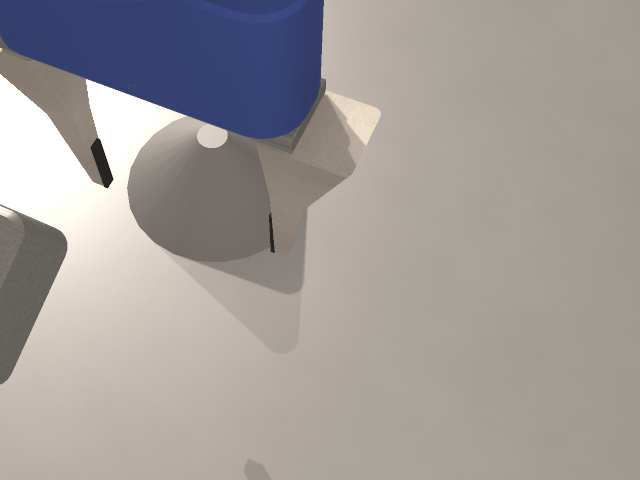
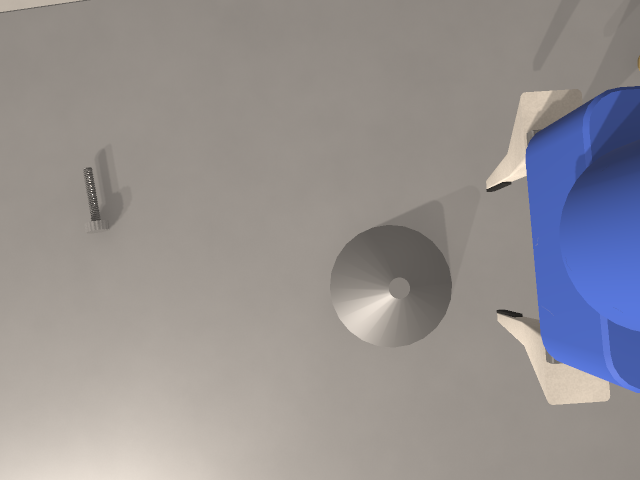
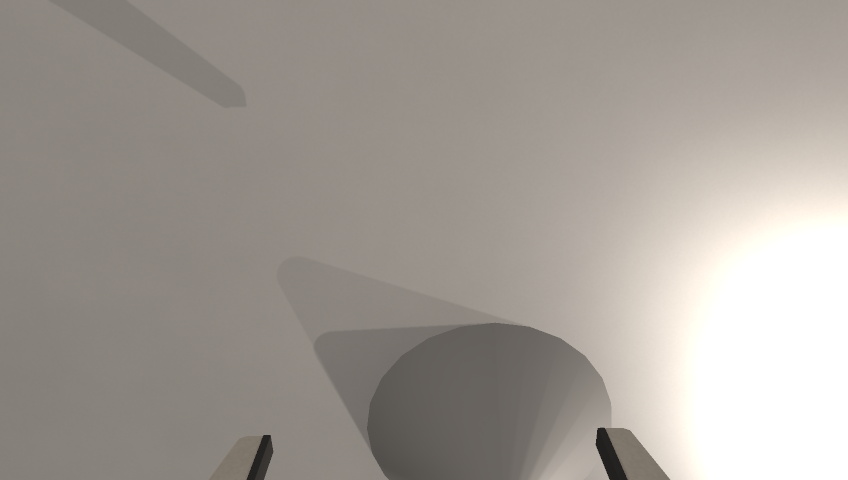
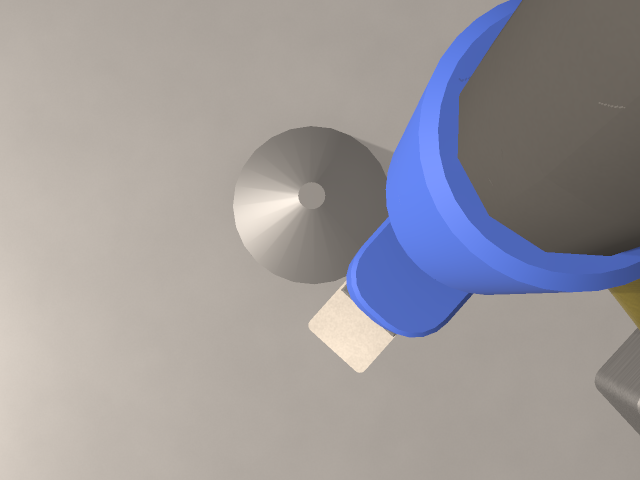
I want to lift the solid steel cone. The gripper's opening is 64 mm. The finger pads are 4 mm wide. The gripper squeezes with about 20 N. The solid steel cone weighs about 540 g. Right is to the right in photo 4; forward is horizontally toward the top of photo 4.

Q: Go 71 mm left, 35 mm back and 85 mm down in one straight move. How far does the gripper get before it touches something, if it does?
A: About 69 mm
